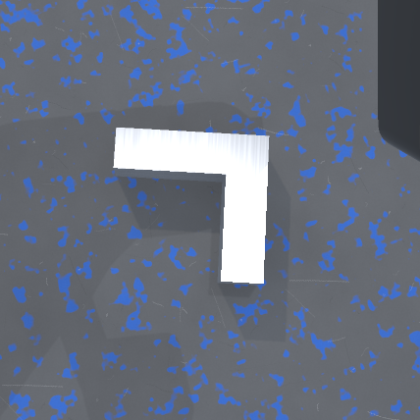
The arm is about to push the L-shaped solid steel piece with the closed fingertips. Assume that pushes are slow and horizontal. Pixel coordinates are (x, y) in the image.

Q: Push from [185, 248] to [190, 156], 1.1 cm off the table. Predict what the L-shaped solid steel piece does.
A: It slides, and turns clockwise by about 10° (seen from above).
